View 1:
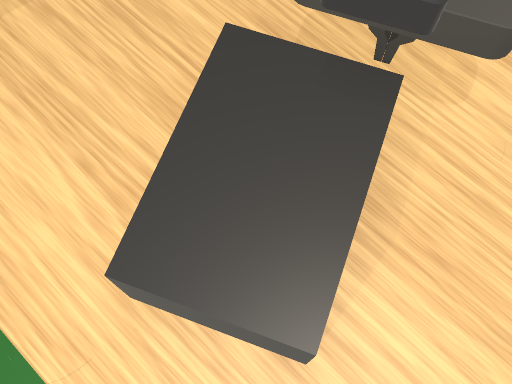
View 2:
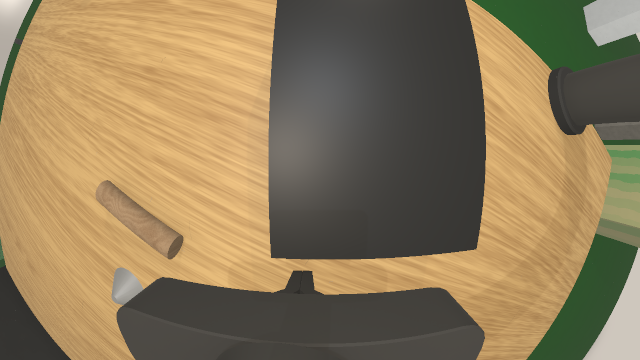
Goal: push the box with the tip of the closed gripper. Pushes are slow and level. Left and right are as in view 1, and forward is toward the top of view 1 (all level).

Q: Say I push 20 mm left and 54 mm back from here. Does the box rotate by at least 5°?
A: Yes.
